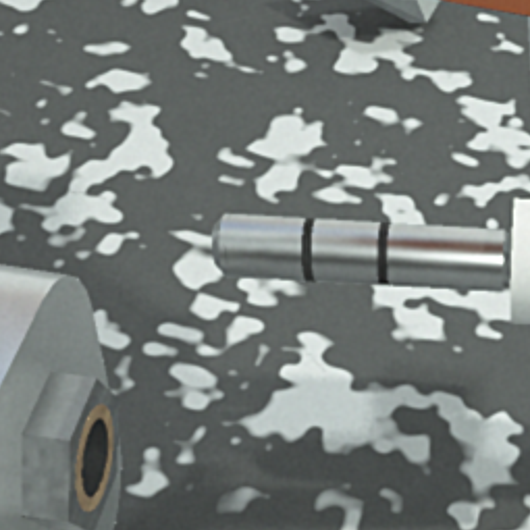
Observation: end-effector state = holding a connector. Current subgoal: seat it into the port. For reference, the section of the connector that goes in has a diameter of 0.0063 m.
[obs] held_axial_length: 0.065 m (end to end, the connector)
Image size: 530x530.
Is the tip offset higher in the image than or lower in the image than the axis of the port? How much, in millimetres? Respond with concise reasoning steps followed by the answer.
Tip at [217, 244], port at [94, 457]
Gap along the axis ≈ 3.9 mm
Pushed straight in, it lands at [178, 238]
Its miss has a component of 228.5 px toward the top of the picture
Scale that way ≈ 10.57 px/mm
Offset = 228.5 / 10.57 = 21.6 mm
So: 21.6 mm higher
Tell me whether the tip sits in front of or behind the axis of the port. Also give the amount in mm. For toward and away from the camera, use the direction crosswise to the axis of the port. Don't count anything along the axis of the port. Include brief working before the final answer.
Tip at [217, 244], port at [94, 457]
Gap along the axis ≈ 3.9 mm
Pushed straight in, it lands at [178, 238]
Its miss has a component of 57.8 px away from the viewer
Scale that way ≈ 3.07 px/mm
Offset = 57.8 / 3.07 = 18.8 mm
So: 18.8 mm behind
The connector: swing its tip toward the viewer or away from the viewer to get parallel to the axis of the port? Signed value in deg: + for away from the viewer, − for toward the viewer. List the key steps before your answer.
If it were straight, the connector would be seen about 77° from end-on
It's seen about 77° from end-on
Its rear end leans 77 - 77 = 0°
So: 0
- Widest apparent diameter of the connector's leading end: 44 px
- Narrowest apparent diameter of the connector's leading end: 11 px
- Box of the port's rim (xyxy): [80, 418, 108, 497]
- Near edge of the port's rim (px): [81, 459]
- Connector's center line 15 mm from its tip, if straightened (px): [365, 268]
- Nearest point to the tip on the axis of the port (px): [139, 464]
